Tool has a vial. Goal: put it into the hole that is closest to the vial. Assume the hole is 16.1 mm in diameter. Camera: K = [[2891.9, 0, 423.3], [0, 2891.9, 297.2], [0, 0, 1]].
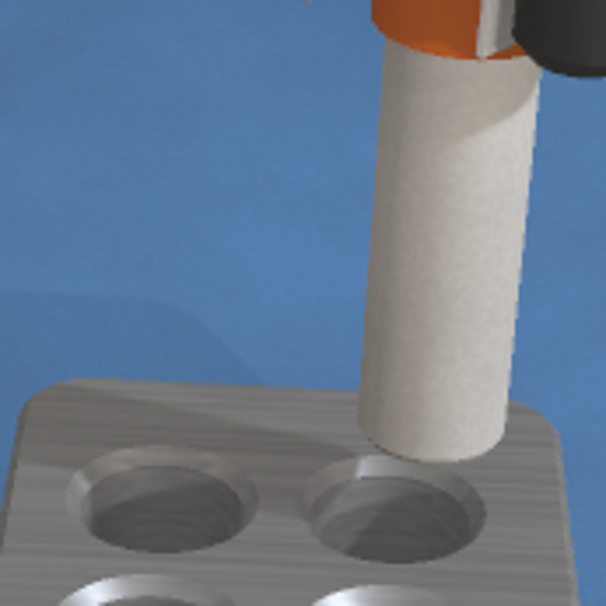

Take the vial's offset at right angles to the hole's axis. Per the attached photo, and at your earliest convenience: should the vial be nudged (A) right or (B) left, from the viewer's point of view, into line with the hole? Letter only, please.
B
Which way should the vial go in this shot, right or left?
It should go left.
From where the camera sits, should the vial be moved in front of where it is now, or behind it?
in front
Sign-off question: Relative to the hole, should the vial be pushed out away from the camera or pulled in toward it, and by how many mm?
In toward the camera, 1 mm
